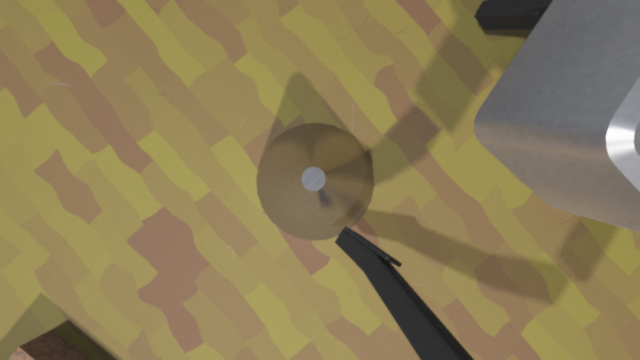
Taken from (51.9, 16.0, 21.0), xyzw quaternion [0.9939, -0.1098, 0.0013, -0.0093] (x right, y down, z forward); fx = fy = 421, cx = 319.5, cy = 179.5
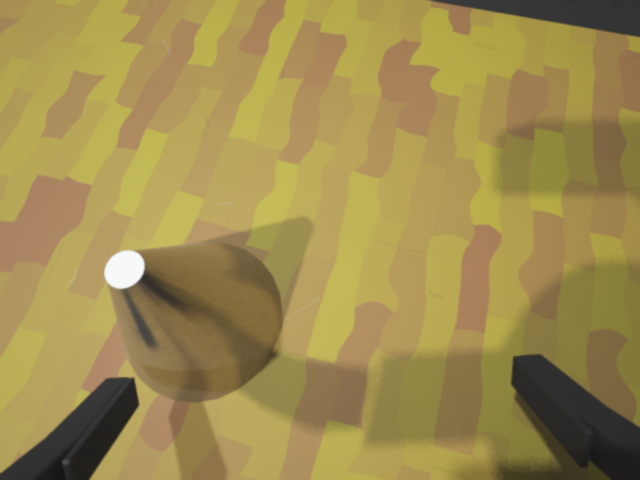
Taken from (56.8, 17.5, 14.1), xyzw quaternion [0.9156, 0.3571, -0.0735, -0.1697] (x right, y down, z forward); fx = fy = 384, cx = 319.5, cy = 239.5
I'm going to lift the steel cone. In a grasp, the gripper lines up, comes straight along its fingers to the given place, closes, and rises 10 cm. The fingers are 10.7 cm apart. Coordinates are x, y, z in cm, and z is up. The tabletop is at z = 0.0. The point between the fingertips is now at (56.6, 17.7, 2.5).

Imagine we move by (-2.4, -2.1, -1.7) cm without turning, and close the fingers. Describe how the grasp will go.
A finger catches its edge, and pushes it aside.
